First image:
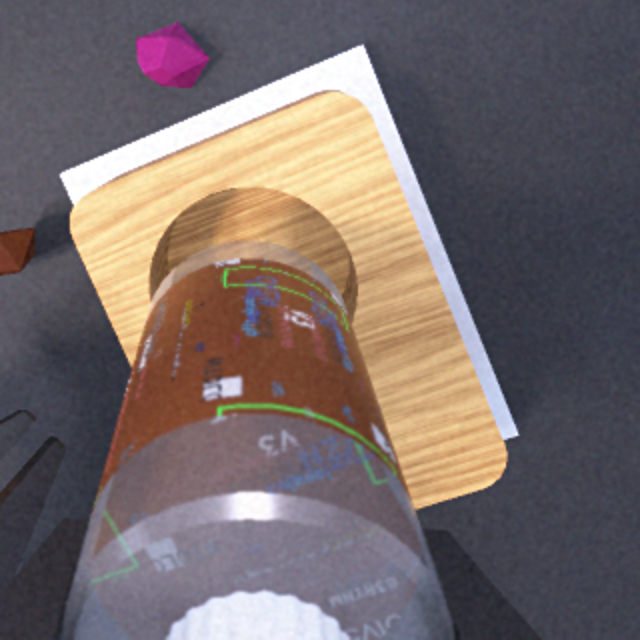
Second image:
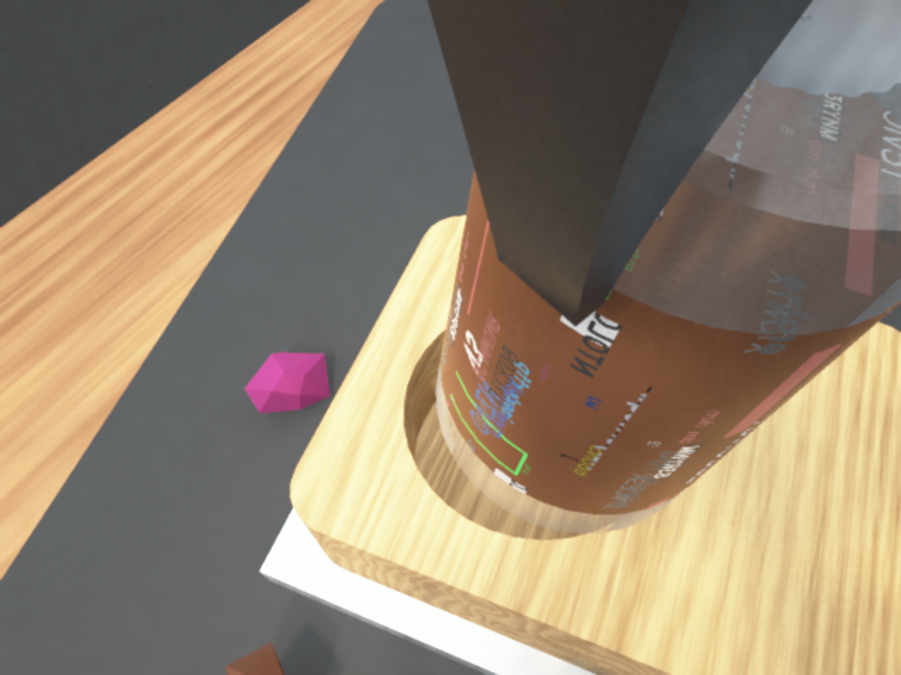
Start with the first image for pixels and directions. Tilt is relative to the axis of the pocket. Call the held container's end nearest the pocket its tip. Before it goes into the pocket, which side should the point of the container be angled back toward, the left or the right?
It should be angled back toward the right.
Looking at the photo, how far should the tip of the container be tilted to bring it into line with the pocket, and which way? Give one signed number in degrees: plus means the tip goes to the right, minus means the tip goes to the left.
6°
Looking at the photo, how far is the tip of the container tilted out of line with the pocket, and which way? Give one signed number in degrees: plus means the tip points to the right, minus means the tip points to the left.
-6°
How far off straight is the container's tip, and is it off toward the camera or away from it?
6°, toward the camera
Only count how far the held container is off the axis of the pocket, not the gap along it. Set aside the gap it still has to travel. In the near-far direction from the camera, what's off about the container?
It's too far from the camera.
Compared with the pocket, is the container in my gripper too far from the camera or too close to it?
It's too far from the camera.
